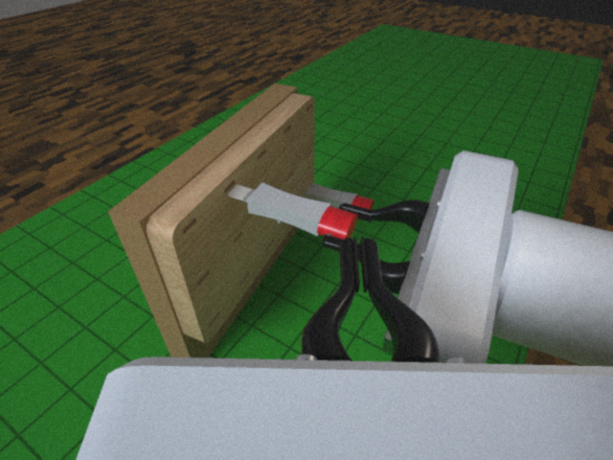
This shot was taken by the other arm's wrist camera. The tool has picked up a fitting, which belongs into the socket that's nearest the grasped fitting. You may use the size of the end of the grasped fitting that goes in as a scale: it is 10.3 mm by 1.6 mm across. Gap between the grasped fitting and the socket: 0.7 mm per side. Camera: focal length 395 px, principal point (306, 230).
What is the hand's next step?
Tilt the fitting's tail end 2° toward the top of the picture, pivoting on its tip. Shift the fitting 1.7 mm toward the top of the picture and 1.5 mm toward the viewer. Then slide it straight in.
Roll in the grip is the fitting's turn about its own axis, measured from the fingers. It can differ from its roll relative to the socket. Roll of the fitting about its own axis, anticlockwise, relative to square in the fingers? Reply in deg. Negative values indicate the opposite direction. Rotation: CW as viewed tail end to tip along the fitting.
-8
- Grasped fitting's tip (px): (232, 190)
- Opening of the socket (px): (229, 186)
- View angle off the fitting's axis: 61°
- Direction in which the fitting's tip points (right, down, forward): [-0.91, -0.30, 0.30]
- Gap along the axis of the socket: 1.9 mm
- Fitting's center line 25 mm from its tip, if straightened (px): (269, 200)
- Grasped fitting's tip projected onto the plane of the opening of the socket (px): (230, 189)
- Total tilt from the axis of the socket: 2°
